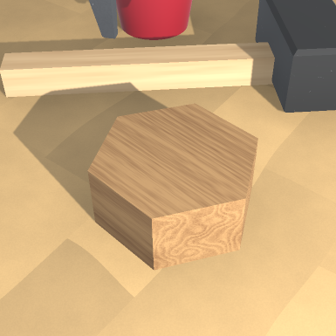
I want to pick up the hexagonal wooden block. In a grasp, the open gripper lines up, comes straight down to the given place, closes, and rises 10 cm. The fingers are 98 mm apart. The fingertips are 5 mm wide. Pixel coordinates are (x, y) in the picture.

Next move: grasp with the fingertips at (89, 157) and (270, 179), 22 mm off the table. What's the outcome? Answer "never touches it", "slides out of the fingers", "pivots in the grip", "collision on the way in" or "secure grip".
secure grip
